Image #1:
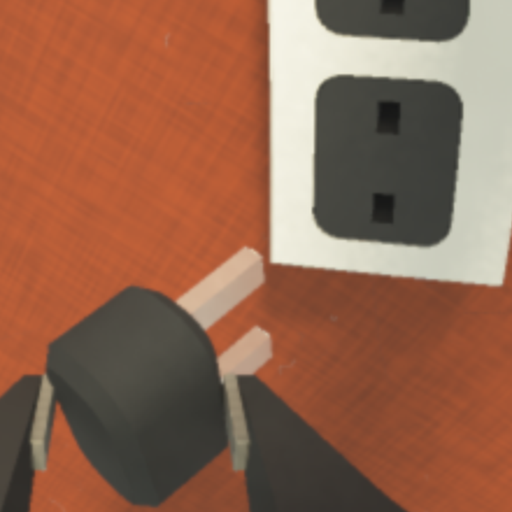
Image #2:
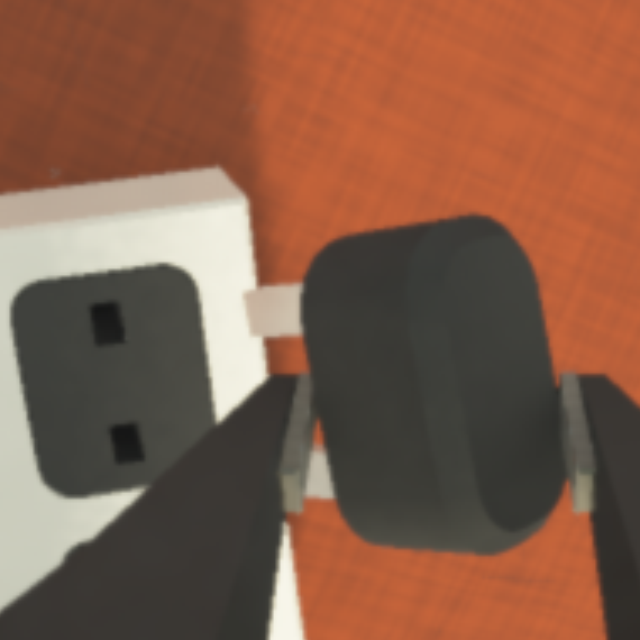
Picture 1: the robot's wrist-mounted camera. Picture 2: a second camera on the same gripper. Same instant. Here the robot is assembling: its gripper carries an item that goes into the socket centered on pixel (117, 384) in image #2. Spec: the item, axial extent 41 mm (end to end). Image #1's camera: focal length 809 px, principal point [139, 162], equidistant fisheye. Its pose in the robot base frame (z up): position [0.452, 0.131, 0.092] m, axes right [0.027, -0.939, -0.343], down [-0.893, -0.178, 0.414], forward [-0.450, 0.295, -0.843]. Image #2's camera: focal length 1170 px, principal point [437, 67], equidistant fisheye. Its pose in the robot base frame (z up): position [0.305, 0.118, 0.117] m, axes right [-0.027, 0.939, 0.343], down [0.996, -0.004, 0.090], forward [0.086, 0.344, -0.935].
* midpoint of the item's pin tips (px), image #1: [261, 303]
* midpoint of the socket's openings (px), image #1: [385, 164]
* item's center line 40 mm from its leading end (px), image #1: [95, 437]
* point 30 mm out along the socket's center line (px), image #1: [372, 231]
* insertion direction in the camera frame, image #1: [0.34, -0.41, 0.84]
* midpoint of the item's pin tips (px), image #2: [269, 391]
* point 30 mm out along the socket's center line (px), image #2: [135, 455]
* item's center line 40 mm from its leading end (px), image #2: [503, 384]
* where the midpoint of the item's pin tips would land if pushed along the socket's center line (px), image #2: [218, 305]
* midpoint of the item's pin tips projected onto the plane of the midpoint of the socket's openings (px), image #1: [300, 202]
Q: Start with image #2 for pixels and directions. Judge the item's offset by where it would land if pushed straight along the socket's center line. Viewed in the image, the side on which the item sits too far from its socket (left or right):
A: Right
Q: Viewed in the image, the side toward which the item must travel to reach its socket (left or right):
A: Left
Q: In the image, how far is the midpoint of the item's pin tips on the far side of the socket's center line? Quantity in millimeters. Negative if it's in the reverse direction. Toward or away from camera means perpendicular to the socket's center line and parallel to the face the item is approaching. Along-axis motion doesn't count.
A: -7
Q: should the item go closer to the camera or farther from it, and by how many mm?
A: farther from the camera, 7 mm
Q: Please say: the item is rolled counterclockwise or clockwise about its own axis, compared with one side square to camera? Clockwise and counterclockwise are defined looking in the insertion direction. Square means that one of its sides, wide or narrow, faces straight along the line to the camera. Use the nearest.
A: counterclockwise
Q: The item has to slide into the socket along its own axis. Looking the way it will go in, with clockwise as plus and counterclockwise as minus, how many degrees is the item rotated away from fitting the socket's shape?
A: +3°
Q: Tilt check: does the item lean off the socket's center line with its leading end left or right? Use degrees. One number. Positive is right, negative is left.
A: -34
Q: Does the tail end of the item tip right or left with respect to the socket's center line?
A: right
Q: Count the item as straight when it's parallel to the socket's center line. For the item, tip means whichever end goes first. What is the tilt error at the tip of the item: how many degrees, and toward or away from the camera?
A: 7° away from the camera
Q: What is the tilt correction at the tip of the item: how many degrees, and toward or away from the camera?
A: 7° toward the camera
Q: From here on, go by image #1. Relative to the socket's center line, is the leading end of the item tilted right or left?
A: right
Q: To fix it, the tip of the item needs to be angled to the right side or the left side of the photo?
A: It needs to be angled to the left side.
